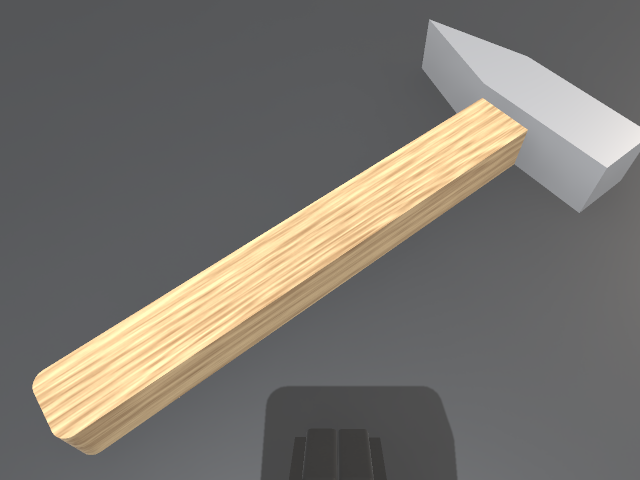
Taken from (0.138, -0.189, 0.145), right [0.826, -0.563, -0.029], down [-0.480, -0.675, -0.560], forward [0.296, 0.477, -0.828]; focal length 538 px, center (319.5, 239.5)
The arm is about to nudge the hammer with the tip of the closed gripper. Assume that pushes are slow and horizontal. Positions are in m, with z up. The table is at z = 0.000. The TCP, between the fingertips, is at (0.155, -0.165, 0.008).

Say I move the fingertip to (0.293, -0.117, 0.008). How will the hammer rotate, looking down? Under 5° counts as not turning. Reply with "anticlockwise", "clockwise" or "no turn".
anticlockwise
